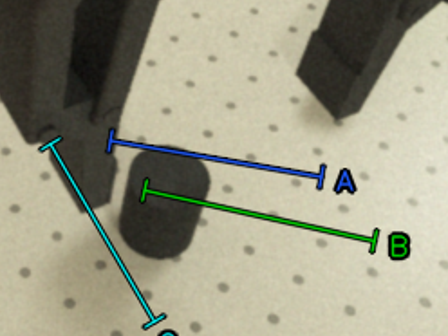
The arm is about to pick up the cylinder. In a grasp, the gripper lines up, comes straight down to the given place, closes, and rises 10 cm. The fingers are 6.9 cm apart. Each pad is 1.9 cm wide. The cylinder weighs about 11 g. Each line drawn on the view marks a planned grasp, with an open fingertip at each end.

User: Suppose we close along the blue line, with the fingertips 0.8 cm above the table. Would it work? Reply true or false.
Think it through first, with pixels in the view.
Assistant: Open fingertips: [110, 140] and [321, 176]
Way in: clear.
Between the pads: nothing. They close 0.4 cm to the side of it.
Answer: false
